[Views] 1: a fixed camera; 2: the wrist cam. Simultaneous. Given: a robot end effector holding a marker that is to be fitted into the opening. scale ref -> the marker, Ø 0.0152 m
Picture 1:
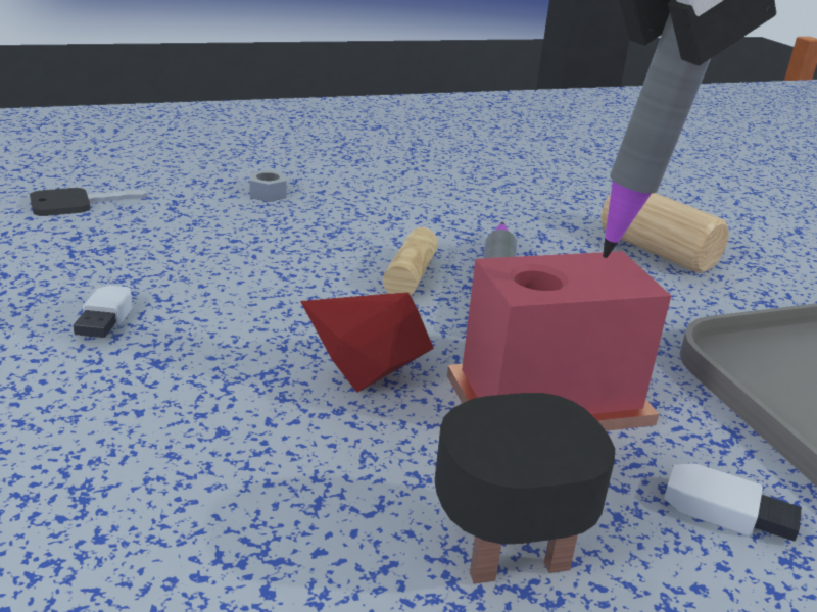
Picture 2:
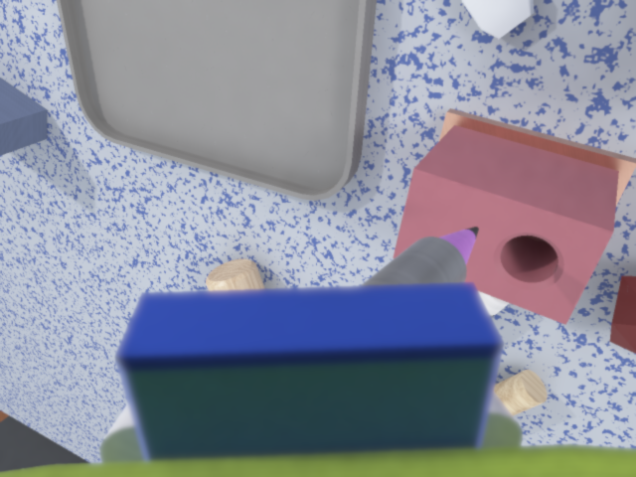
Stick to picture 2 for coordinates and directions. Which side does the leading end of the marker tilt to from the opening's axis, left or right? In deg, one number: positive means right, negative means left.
9
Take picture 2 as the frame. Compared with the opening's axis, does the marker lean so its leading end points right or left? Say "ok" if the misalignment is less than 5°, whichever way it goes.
right
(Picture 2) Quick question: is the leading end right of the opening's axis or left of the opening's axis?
left
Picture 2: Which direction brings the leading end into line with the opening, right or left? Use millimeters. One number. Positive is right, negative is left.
16.3
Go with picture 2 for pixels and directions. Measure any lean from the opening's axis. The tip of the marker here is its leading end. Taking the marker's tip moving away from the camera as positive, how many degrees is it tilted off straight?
3°
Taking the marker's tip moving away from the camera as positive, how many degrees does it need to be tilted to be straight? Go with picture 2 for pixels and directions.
-3°
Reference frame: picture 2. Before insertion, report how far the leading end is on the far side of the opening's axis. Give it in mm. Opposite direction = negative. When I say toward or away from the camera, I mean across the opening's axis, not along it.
-11.3
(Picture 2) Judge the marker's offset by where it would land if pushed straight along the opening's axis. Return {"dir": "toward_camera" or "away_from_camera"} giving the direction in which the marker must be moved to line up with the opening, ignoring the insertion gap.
{"dir": "away_from_camera"}
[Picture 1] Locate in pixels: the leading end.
(604, 257)
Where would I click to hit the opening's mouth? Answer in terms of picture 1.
(539, 277)
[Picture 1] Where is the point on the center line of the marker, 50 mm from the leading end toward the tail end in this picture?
(662, 107)
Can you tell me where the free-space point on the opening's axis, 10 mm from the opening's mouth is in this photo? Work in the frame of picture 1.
(543, 250)
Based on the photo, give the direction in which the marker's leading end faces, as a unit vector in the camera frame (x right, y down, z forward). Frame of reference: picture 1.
[-0.23, 0.85, 0.47]
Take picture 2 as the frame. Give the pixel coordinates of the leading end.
(476, 228)
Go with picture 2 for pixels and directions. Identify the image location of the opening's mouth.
(527, 262)
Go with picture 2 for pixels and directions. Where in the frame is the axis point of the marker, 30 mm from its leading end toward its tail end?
(428, 273)
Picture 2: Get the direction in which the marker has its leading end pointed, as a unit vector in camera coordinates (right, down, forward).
[0.59, -0.36, 0.72]
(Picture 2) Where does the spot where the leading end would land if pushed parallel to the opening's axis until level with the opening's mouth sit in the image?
(486, 210)
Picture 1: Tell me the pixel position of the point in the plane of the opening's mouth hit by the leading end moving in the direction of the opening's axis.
(598, 290)
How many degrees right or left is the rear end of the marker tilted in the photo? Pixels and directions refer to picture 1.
9° right.
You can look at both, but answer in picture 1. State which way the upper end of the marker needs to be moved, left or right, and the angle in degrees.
Left, 9 degrees
